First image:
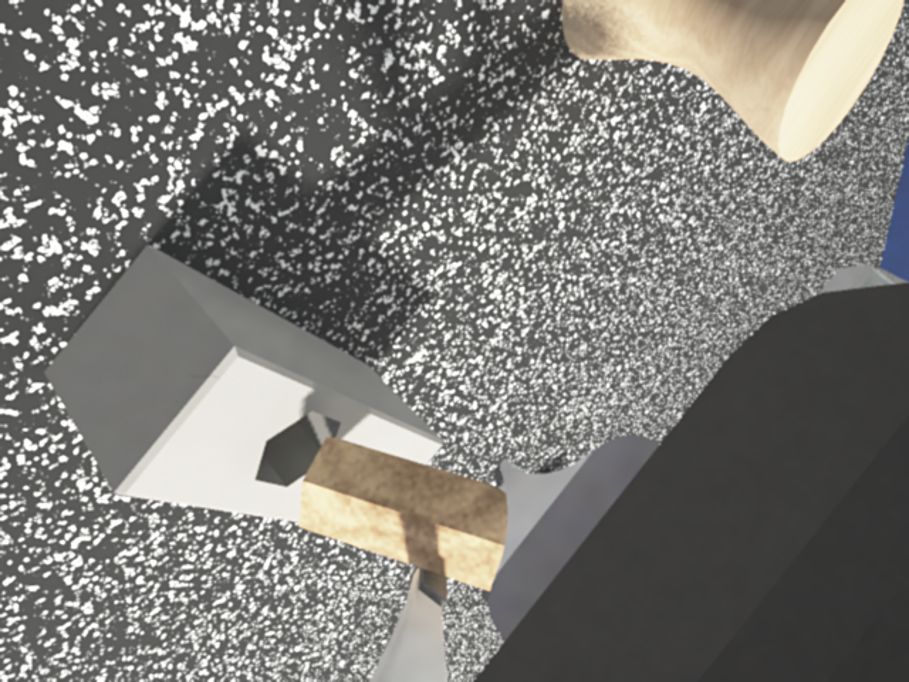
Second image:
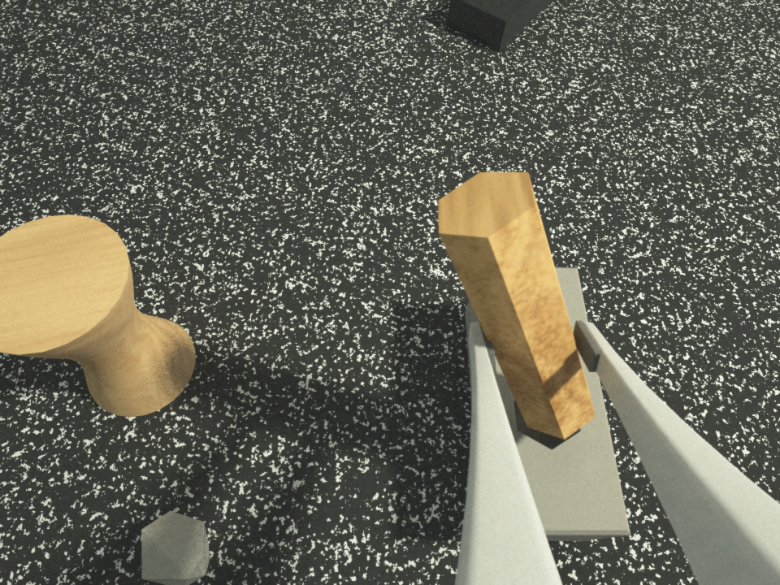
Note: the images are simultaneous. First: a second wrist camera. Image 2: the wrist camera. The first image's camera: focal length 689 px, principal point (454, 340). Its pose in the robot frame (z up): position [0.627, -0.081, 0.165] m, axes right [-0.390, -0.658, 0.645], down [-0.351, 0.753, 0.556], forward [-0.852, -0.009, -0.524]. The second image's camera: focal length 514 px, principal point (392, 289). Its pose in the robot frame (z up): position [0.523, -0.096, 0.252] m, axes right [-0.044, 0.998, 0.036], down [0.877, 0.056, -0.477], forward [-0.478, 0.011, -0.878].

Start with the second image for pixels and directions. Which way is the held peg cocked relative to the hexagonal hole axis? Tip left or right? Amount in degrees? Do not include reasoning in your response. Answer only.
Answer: 25 degrees right

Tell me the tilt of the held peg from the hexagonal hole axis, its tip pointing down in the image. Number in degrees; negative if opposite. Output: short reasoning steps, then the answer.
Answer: Tip at (557, 405)
50 mm back along its center line: (527, 322)
If it were straight, that would be at (612, 357)
The difference has a component of 43.5 px up in the image
At about 3.11 px/mm, that's 43.5 / 3.11 = 14.0 mm
Its back end leans asin(14.0 / 50) = 16° that way, so its tip points down in the image
=> +16

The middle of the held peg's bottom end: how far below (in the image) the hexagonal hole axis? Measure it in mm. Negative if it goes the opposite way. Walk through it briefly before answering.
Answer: Tip at (557, 405), hexagonal hole at (546, 412)
Gap along the axis ≈ 13.4 mm
Pushed straight in, it lands at (547, 414)
Its miss has a component of 2.4 px down in the image
Scale that way ≈ 2.52 px/mm
Offset = 2.4 / 2.52 = 1.0 mm
=> +1.0

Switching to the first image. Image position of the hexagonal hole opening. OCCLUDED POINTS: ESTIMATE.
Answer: (299, 450)

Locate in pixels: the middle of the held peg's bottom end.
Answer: (322, 481)

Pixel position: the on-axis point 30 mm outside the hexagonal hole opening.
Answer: (358, 523)

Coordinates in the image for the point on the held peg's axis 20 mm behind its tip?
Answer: (389, 502)

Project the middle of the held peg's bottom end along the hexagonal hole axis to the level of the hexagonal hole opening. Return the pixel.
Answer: (296, 450)

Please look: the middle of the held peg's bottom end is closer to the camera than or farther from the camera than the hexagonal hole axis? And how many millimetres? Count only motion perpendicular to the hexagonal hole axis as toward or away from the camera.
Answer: 0.9 mm closer

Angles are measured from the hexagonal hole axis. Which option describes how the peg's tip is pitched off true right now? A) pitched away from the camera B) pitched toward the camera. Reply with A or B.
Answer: B

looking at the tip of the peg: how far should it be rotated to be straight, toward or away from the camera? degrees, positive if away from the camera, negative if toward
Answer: +8°
